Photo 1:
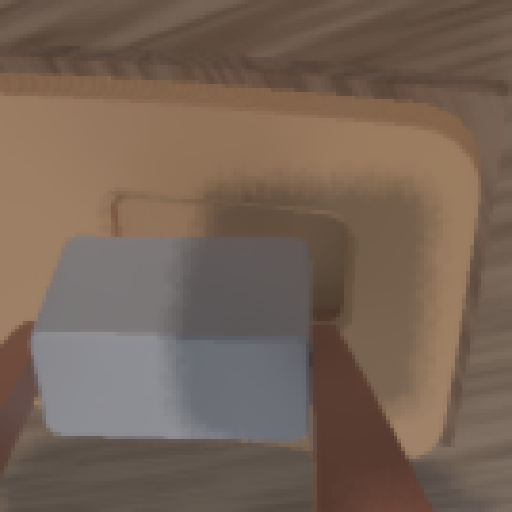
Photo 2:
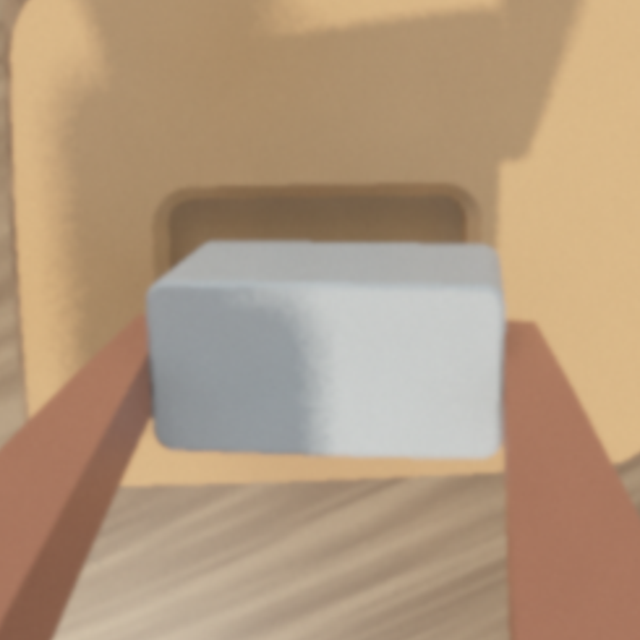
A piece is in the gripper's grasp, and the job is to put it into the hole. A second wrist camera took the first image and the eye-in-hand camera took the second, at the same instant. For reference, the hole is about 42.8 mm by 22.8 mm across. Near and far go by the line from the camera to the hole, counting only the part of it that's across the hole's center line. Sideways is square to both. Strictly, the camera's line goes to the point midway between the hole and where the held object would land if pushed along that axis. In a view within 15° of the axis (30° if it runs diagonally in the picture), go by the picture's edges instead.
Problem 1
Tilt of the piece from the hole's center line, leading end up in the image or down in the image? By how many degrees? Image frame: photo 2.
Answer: 1 degree up
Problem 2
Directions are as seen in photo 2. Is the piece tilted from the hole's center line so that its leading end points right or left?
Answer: right
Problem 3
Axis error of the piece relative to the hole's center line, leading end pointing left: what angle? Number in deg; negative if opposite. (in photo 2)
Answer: -11
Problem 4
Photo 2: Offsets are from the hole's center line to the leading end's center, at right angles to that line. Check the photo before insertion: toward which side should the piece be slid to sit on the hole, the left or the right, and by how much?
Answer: The left, 3.1 mm
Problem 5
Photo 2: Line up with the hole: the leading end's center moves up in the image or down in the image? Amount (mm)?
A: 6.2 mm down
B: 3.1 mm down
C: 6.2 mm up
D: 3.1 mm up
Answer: D
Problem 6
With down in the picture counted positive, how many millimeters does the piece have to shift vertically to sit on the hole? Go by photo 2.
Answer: -3.1 mm
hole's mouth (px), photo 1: [223, 264]
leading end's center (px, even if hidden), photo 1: [188, 286]
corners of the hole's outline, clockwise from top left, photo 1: [104, 197], [346, 223], [340, 329], [116, 300]
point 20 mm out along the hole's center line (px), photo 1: [193, 333]
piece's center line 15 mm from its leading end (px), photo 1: [179, 342]
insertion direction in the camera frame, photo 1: [0.20, -0.58, 0.79]
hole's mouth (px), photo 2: [319, 278]
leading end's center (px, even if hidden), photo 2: [347, 316]
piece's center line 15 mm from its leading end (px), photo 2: [334, 345]
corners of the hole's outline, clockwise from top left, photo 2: [165, 201], [469, 196], [467, 351], [171, 360]
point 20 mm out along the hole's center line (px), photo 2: [327, 308]
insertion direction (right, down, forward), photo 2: [-0.17, -0.19, 0.97]
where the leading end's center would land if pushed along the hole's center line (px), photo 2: [341, 298]
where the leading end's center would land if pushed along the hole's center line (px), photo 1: [206, 248]
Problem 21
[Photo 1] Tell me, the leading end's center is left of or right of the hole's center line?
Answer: left
